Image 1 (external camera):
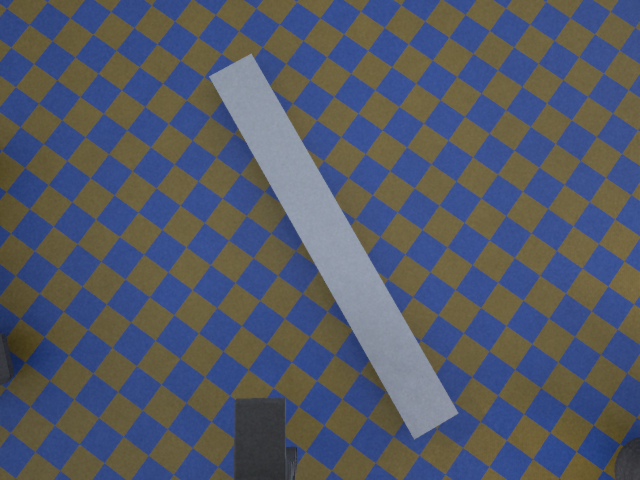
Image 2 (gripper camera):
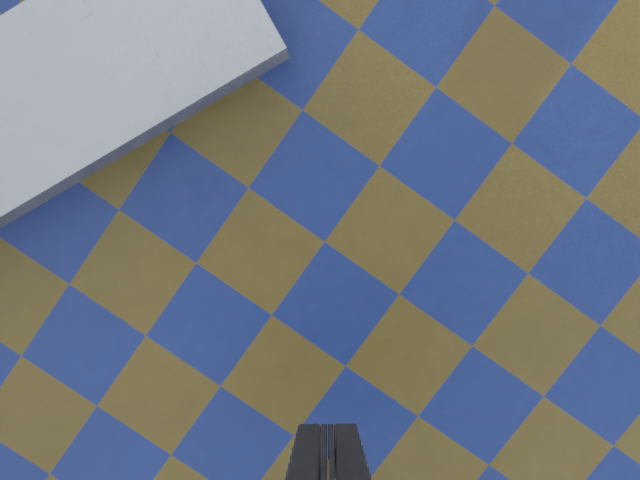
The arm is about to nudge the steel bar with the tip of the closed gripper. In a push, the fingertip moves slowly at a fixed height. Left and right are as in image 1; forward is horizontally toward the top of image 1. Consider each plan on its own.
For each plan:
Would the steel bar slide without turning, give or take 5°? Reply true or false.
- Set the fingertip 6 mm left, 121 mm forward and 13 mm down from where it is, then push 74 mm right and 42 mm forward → false
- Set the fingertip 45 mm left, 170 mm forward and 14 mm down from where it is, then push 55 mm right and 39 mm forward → false
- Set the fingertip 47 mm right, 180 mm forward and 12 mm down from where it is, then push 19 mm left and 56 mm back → true
